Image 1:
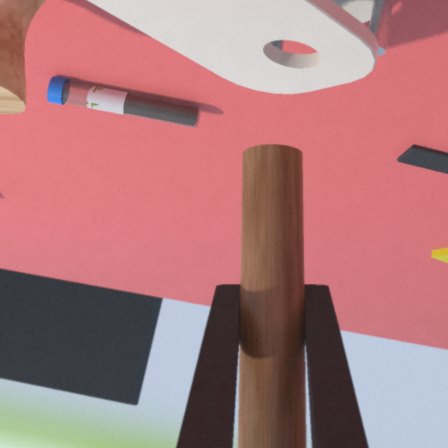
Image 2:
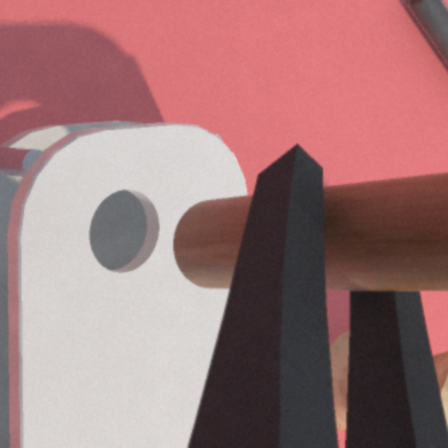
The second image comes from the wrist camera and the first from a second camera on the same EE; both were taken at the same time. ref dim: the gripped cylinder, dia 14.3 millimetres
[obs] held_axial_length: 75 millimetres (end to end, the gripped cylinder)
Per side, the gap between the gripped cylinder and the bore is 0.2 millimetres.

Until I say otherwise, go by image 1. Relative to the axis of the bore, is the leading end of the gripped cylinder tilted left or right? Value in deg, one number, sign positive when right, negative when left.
-11
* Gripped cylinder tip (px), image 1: [272, 154]
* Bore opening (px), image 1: [292, 54]
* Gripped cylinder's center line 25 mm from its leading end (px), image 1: [272, 259]
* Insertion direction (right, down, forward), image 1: [0.18, -0.92, 0.36]
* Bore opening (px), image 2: [125, 230]
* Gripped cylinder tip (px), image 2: [212, 243]
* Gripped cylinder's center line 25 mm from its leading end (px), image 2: [291, 239]
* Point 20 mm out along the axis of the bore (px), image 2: [188, 240]
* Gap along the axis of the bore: 2.68 cm
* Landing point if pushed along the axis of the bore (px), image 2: [125, 230]
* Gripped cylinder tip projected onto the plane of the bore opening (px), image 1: [292, 54]
